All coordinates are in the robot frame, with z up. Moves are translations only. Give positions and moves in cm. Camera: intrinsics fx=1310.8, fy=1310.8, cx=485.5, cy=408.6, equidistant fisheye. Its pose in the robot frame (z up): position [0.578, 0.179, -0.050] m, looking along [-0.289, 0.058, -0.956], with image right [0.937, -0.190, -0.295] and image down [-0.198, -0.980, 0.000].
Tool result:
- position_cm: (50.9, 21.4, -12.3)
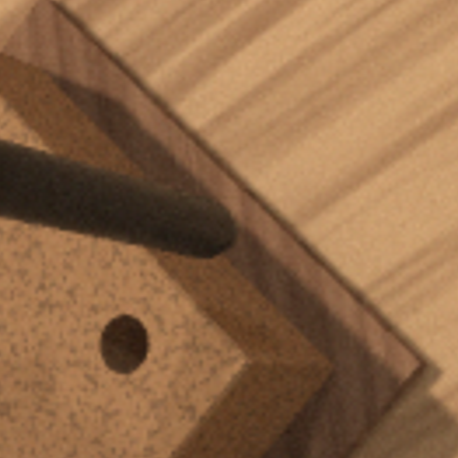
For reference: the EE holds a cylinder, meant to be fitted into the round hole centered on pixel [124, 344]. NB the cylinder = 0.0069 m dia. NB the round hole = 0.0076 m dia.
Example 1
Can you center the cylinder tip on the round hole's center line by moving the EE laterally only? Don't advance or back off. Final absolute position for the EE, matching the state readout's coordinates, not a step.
(48.9, 20.5, -12.3)

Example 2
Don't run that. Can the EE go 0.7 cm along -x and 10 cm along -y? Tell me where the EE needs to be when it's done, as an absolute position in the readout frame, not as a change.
(50.2, 11.4, -12.3)
